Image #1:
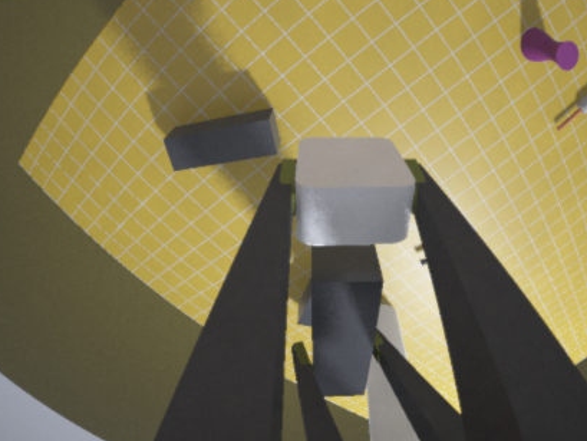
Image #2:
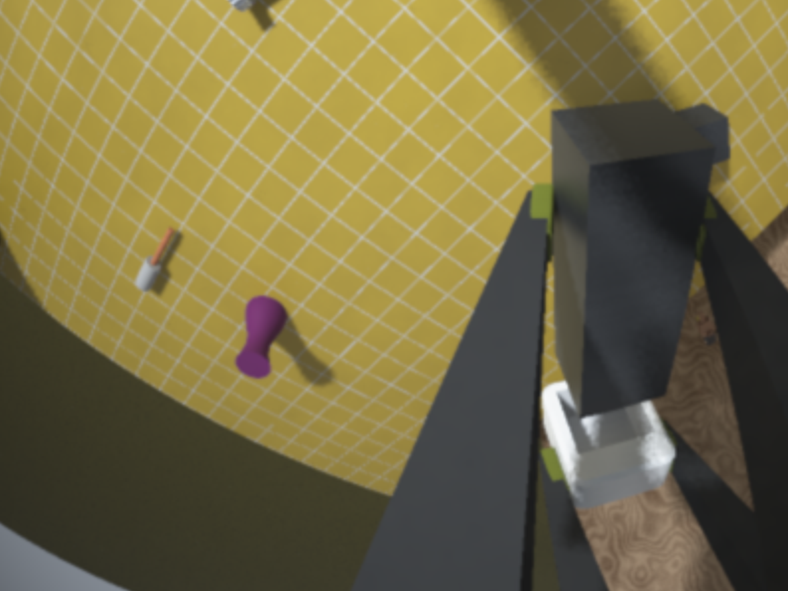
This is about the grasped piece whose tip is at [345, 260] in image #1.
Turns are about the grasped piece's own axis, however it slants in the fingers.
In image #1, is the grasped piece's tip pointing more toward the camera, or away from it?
Toward
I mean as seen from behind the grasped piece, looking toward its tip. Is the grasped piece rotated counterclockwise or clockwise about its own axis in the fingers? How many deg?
Counterclockwise, 17 degrees
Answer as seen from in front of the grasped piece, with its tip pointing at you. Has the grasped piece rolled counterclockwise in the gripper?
No
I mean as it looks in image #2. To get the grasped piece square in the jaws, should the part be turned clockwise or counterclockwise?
Clockwise
